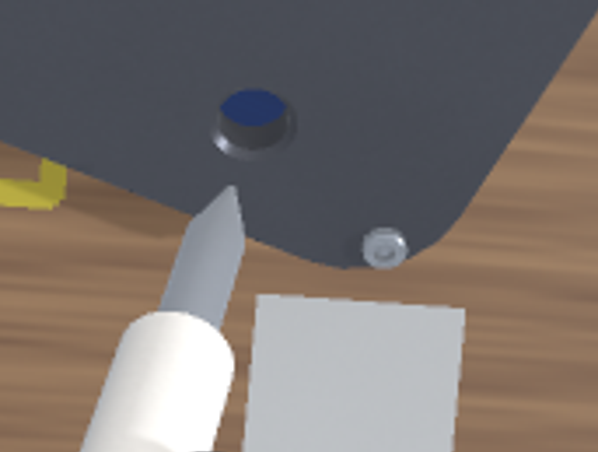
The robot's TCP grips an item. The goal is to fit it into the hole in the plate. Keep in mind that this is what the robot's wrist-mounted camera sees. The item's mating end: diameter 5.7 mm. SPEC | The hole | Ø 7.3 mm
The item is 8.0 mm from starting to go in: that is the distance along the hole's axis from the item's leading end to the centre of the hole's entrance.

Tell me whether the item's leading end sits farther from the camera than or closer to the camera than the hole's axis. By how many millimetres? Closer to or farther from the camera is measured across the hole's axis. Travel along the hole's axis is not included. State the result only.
Farther, 2.3 mm

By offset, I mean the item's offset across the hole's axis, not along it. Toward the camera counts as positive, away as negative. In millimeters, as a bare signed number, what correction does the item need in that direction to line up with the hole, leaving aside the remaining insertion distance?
2.3

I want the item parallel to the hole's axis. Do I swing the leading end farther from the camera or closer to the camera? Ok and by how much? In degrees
Closer, 1°

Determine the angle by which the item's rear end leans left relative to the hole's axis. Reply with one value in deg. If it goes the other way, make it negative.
10

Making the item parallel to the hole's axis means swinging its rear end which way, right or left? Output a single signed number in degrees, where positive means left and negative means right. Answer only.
-10

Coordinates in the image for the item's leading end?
(231, 189)

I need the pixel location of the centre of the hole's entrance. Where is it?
(253, 124)

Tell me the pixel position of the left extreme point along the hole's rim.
(217, 124)

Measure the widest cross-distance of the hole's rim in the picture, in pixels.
73 px

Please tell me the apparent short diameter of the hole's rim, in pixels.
61 px

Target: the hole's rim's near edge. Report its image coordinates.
(253, 93)

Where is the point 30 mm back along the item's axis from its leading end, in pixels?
(169, 380)

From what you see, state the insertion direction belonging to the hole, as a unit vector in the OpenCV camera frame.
[0.06, -0.56, 0.83]

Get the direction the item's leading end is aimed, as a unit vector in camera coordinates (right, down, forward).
[0.24, -0.53, 0.81]

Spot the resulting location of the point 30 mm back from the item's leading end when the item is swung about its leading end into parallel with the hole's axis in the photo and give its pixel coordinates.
(232, 389)

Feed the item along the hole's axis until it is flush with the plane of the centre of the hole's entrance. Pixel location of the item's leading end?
(231, 143)

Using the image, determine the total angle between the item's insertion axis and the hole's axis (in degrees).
10°
